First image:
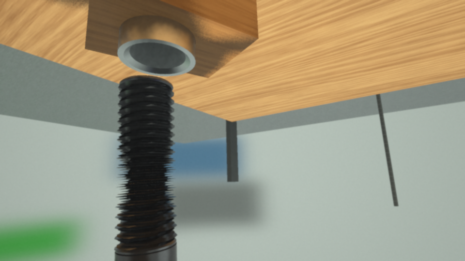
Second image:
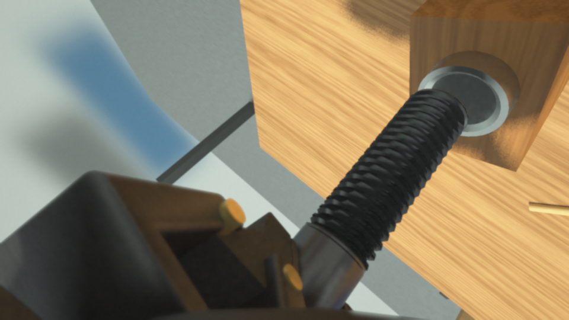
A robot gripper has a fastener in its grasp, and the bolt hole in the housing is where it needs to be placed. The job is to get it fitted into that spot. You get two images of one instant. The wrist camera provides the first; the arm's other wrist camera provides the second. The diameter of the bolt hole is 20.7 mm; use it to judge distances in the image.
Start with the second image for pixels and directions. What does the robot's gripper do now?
Swing the fastener's tail end 2° closer to the camera, pivoting on its tip. Shift the fastener 4 mm right and 2 mm farther from the camera. Then slide it straight in.
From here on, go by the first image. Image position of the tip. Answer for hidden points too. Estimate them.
[147, 85]
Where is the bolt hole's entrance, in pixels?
[158, 60]
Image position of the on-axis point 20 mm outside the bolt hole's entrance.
[156, 110]
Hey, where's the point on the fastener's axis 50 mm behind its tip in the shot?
[147, 223]
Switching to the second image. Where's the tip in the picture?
[436, 112]
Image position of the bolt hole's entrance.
[458, 103]
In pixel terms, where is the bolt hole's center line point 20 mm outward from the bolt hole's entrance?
[429, 141]
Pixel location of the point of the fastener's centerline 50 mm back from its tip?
[347, 229]
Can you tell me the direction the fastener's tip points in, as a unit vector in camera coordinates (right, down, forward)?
[0.65, -0.69, 0.32]
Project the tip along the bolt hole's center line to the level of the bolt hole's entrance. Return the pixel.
[450, 94]
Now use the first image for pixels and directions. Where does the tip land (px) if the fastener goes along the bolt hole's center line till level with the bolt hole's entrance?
[148, 61]
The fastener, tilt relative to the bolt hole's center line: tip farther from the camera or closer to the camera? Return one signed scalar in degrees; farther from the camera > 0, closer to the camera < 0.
0
